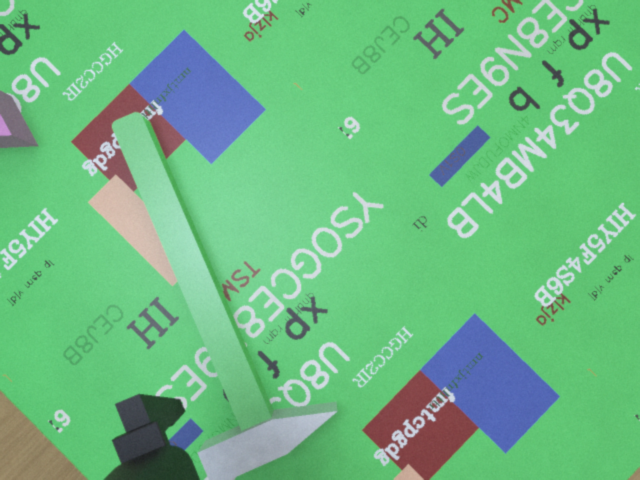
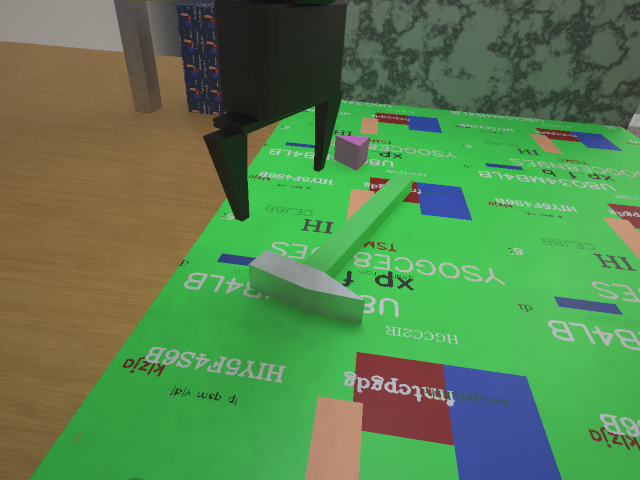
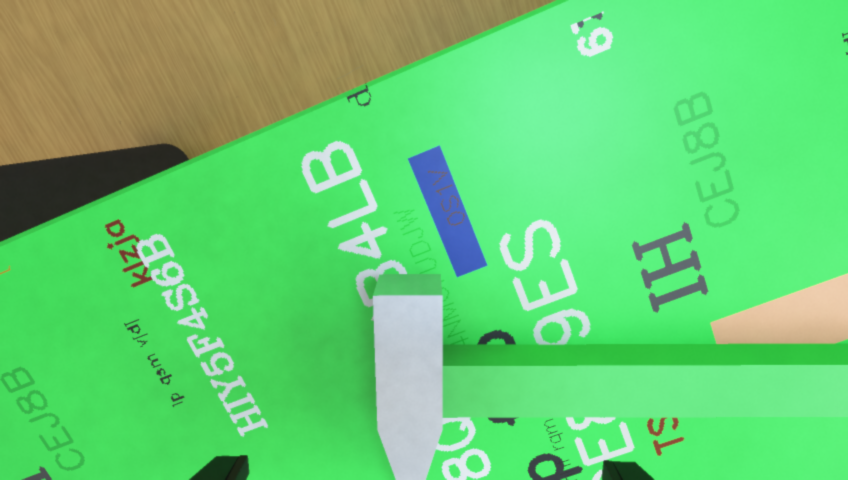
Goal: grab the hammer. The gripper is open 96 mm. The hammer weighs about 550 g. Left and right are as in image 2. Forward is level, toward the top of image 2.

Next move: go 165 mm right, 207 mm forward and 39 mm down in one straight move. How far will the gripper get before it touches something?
All the way
